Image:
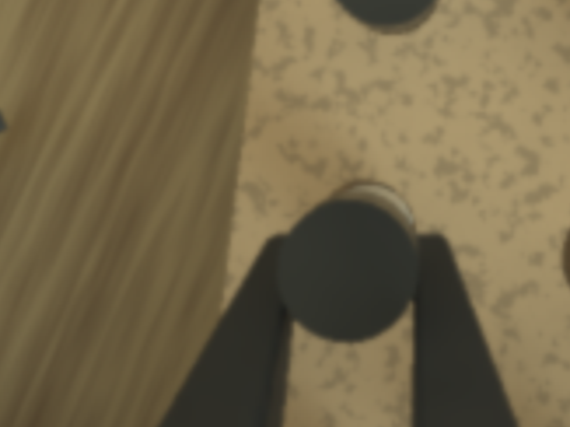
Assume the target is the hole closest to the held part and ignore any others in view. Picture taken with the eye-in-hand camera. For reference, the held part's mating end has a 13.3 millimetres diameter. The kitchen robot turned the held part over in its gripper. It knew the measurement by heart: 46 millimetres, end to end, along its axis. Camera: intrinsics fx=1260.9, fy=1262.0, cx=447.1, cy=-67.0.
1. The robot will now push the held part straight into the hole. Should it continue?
Yes. It's lined up and straight, so guide it straight in.
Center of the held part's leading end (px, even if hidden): [368, 229]
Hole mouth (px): [364, 232]
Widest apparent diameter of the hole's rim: 106 px
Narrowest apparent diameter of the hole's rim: 102 px
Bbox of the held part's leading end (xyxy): [328, 189, 408, 270]
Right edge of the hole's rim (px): [416, 232]
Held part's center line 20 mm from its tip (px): [361, 244]
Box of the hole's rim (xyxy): [312, 179, 416, 285]
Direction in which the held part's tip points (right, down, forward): [-0.01, 0.13, 0.99]
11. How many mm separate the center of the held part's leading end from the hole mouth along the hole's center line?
Unclear when looking along the axis: probably 0 to 17 mm. A look from the side would settle it.
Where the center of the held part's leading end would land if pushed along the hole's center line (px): [369, 228]
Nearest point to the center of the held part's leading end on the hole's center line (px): [363, 233]
